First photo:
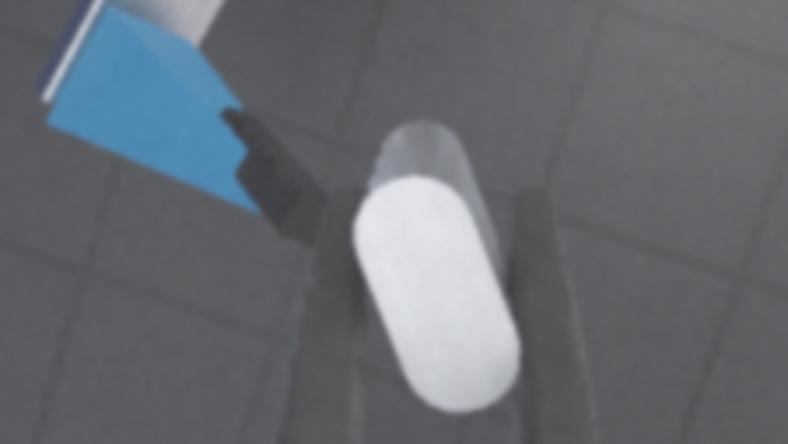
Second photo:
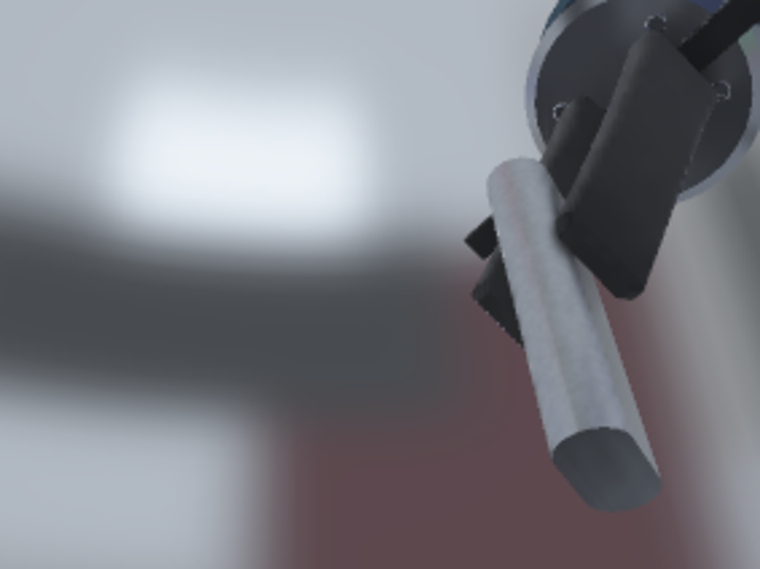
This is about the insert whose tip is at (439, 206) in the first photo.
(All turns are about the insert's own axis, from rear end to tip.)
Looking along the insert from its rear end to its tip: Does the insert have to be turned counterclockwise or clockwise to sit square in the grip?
clockwise
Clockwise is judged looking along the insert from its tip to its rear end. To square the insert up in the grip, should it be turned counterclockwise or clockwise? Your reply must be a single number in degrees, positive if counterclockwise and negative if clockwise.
+21.4
